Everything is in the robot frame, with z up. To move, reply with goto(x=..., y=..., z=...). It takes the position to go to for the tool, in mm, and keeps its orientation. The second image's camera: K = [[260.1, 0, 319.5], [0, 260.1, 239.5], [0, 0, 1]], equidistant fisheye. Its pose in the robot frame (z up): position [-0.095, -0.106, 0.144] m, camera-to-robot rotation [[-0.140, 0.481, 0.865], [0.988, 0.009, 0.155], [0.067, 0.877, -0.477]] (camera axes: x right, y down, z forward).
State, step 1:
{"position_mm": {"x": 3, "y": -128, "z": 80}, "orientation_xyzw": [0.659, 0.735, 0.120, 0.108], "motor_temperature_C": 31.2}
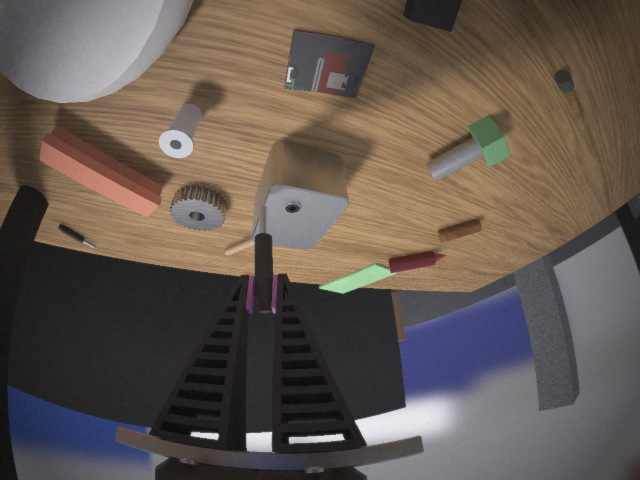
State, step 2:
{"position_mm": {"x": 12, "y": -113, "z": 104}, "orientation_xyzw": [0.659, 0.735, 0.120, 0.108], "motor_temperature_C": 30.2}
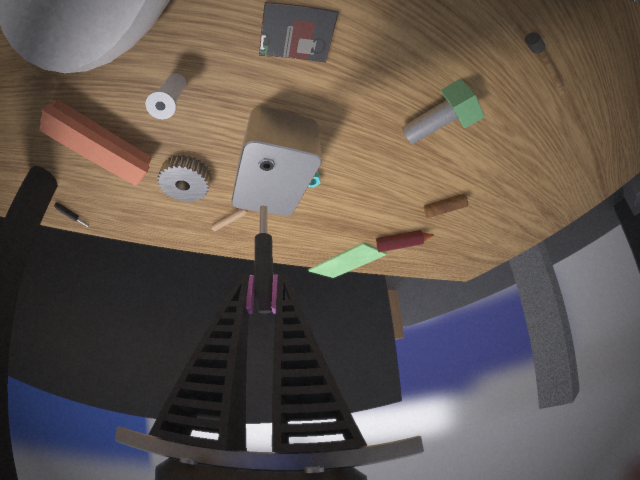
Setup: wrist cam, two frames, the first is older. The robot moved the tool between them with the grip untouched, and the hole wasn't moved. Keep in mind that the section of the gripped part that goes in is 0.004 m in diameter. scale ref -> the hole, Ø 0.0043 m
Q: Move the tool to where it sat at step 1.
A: goto(x=3, y=-128, z=80)

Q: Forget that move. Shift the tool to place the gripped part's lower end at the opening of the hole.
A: goto(x=12, y=-113, z=75)
